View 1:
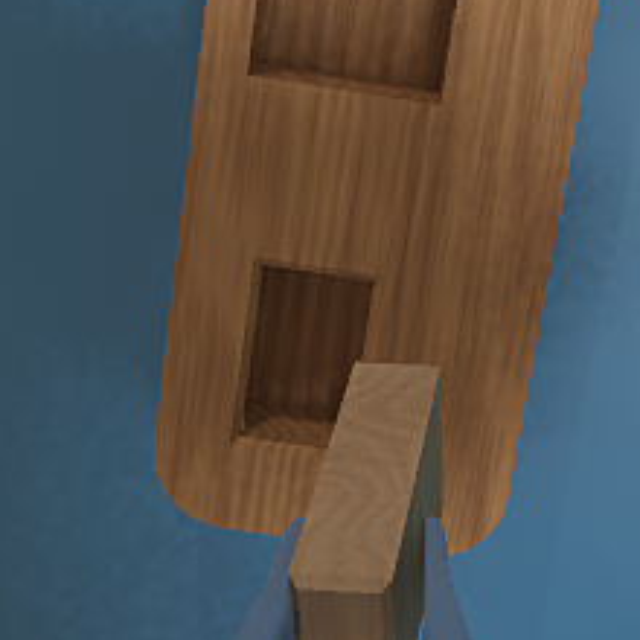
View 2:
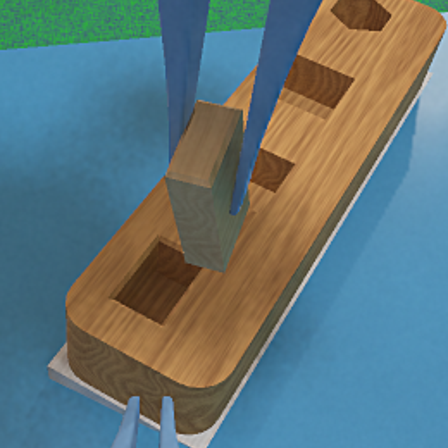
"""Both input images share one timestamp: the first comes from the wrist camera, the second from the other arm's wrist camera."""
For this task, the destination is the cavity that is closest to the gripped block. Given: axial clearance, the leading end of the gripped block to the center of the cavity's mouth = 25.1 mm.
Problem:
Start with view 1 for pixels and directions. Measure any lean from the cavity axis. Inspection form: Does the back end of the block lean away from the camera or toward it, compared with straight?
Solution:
The back end leans 16° away from the camera.
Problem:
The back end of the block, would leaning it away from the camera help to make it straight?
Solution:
No
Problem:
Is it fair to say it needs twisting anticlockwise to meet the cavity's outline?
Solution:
No
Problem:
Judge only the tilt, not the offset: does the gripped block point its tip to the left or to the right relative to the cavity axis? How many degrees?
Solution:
5° right
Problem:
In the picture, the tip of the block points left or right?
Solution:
right
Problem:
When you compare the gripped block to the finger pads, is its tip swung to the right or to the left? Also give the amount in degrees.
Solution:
7° right
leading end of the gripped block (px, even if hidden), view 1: (401, 430)
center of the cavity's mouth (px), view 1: (305, 362)
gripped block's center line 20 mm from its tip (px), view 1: (374, 538)
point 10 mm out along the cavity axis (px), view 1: (299, 385)
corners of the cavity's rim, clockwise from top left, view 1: (261, 266), (373, 283), (347, 455), (239, 439)
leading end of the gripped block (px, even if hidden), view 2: (218, 235)
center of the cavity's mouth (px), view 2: (160, 279)
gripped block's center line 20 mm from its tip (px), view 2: (211, 190)
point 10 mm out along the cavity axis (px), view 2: (163, 255)
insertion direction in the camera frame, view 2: [-0.09, 0.58, 0.81]
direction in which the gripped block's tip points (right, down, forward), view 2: [0.13, 0.41, 0.90]
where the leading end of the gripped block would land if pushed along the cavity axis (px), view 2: (205, 297)
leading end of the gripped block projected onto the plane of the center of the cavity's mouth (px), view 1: (404, 366)
